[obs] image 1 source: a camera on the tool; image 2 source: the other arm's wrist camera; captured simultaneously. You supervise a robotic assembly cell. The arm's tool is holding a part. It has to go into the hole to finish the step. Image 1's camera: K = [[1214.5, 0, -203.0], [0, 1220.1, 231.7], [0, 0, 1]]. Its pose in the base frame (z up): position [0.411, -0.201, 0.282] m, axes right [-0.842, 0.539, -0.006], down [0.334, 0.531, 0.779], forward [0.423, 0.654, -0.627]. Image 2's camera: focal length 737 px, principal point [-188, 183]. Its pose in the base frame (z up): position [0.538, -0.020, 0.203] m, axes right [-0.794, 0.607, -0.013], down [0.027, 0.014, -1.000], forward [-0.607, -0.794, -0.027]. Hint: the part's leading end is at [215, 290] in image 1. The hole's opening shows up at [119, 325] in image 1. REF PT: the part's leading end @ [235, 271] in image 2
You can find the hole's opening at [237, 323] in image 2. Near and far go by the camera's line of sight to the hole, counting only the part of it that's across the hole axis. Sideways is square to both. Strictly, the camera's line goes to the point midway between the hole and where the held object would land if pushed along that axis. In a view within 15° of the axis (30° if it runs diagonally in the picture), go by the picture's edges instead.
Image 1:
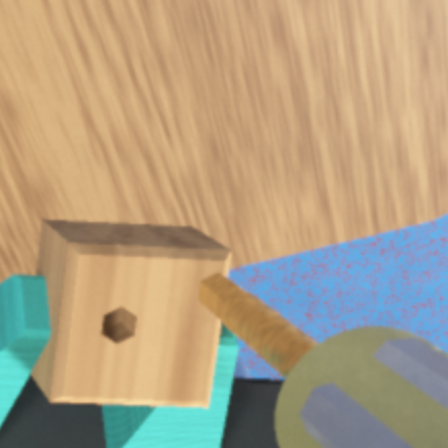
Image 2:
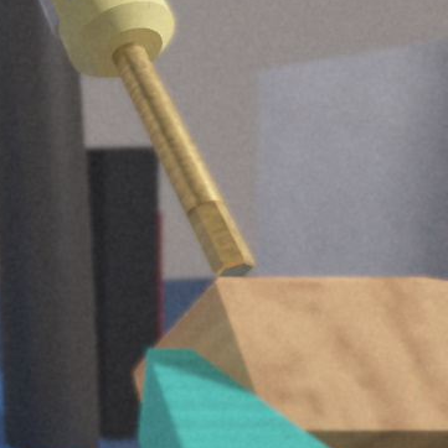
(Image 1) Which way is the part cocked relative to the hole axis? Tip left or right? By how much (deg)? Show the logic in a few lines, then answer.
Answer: Tip at [215, 290]
50 mm back along its center line: [389, 431]
If it were straight, that would be at [430, 444]
The difference has a component of 41.8 px left
At about 10.7 px/mm, that's 41.8 / 10.7 = 3.9 mm
Its rear end leans asin(3.9 / 50) = 4° that way, so its tip points right
Final answer: right, 4°
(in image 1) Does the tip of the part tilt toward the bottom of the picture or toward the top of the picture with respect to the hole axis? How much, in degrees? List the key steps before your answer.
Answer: Tip at [215, 290]
50 mm back along its center line: [389, 431]
If it were straight, that would be at [430, 444]
The difference has a component of 13.1 px toward the top of the picture
At about 10.42 px/mm, that's 13.1 / 10.42 = 1.3 mm
Its rear end leans asin(1.3 / 50) = 1° that way, so its tip points toward the bottom of the picture
Final answer: down, 1°
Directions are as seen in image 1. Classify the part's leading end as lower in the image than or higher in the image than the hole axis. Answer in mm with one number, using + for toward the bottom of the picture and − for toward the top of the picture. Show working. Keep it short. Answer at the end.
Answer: Tip at [215, 290], hole at [119, 325]
Gap along the axis ≈ 11.8 mm
Pushed straight in, it lands at [182, 267]
Its miss has a component of 57.6 px toward the top of the picture
Scale that way ≈ 6.86 px/mm
Offset = 57.6 / 6.86 = 8.4 mm
Final answer: -8.4
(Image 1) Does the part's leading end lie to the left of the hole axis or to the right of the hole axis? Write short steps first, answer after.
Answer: Tip at [215, 290], hole at [119, 325]
Gap along the axis ≈ 11.8 mm
Pushed straight in, it lands at [182, 267]
Its miss has a component of 59.2 px right
Scale that way ≈ 6.97 px/mm
Offset = 59.2 / 6.97 = 8.5 mm
Final answer: right
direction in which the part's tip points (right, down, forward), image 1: [0.02, -0.21, 0.98]
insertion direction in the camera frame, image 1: [-0.06, -0.23, 0.97]
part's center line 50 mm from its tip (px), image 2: [113, 24]
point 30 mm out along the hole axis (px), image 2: [163, 124]
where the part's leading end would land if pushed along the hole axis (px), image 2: [268, 355]
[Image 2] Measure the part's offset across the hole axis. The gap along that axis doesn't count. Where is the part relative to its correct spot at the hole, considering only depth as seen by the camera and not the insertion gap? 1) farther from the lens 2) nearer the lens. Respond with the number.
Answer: 1
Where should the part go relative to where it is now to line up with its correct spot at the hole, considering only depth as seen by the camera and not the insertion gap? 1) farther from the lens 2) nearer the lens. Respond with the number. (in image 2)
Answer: 2
